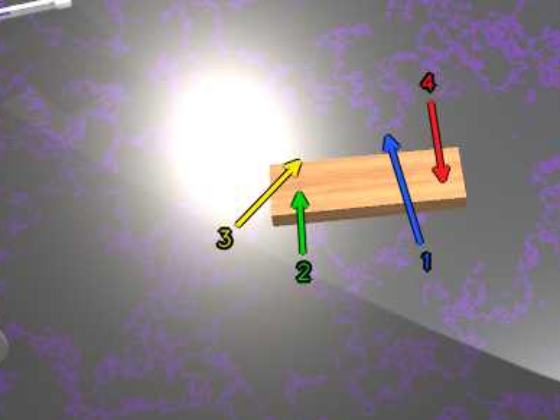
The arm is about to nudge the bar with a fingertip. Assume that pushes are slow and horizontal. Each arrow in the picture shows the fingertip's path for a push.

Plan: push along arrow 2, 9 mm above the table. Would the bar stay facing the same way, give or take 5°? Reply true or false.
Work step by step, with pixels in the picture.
The push goes from [302, 252] to [299, 194].
In the picture, it goes mostly up.
The center of mass is at [367, 186].
The push's line passes left of the center of mass.
Pushing up, left of the center of mass, turns it clockwise.
Answer: false
